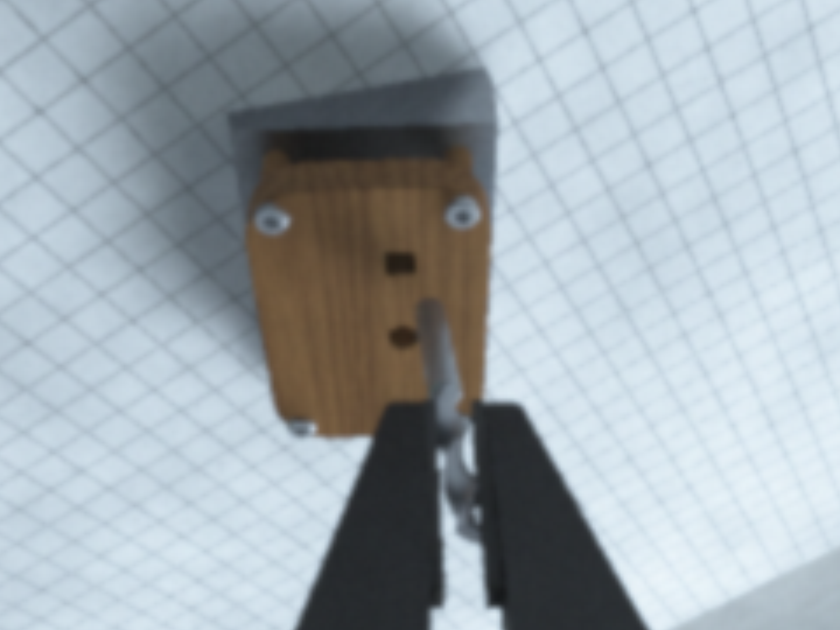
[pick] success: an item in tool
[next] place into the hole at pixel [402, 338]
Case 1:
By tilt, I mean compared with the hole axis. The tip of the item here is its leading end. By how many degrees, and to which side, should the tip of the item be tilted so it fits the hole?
4° to the right
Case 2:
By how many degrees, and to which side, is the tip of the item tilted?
4° to the left
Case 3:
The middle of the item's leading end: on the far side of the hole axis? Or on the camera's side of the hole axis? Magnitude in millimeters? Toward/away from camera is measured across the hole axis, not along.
11 mm to the camera's side
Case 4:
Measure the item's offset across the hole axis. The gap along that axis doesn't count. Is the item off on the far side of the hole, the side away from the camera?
No
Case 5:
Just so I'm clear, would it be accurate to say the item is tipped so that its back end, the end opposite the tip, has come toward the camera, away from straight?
Yes
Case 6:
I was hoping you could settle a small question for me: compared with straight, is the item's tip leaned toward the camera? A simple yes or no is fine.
No
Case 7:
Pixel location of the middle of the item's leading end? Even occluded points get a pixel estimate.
(428, 308)
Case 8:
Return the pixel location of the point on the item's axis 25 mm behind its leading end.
(443, 388)
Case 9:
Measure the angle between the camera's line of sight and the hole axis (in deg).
46
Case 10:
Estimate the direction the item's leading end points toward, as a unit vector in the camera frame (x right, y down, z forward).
[-0.08, -0.64, 0.76]
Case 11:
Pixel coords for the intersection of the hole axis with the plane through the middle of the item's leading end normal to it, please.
(402, 349)
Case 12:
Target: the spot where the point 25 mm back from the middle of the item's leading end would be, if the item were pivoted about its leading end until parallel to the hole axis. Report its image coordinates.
(433, 409)
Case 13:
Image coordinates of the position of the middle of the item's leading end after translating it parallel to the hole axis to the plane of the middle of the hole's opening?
(428, 296)
